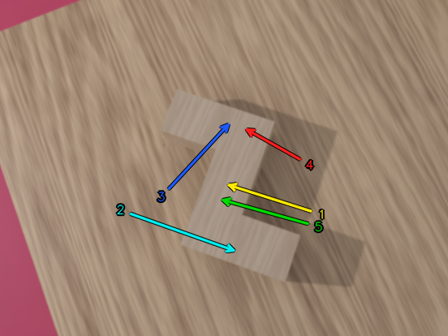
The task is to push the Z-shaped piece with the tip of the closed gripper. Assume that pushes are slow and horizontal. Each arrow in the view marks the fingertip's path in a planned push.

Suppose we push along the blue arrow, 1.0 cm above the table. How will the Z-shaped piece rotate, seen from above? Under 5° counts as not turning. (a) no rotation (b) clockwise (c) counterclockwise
b
